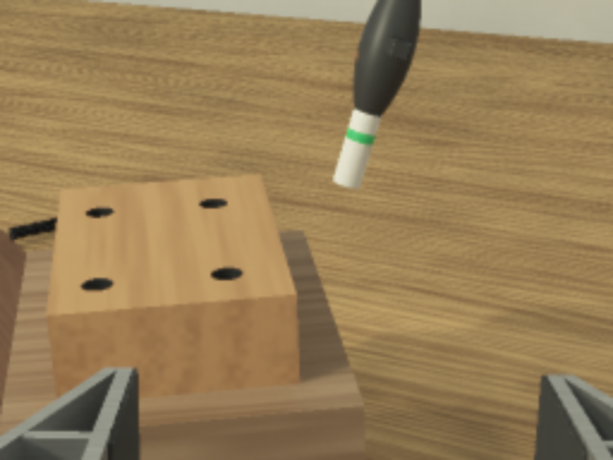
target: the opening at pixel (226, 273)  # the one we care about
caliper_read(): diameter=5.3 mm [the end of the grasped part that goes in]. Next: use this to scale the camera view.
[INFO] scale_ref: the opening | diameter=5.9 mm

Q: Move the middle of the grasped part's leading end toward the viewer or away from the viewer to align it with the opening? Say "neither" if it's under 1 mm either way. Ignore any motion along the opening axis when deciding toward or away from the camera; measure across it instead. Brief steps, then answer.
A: Tip at (346, 184), opening at (226, 273)
Gap along the axis ≈ 13.2 mm
Pushed straight in, it lands at (347, 249)
Its miss has a component of 19.4 px away from the viewer
Scale that way ≈ 2.07 px/mm
Offset = 19.4 / 2.07 = 9.4 mm
Answer: Toward

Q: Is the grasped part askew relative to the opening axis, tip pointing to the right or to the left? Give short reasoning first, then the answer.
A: Tip at (346, 184)
30 mm back along its center line: (393, 26)
If it were straight, that would be at (343, 24)
The difference has a component of 51.6 px to the right
At about 5.58 px/mm, that's 51.6 / 5.58 = 9.2 mm
Its top leans asin(9.2 / 30) = 18° that way, so its tip points to the left
Answer: Left

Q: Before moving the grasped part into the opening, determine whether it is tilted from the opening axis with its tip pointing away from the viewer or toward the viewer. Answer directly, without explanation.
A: Toward
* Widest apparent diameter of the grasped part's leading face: 28 px
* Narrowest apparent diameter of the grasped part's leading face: 5 px
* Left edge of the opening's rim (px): (211, 274)
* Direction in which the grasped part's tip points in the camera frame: [-0.27, 0.92, 0.30]
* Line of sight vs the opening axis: 67°
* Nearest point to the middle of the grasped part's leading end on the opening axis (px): (222, 207)
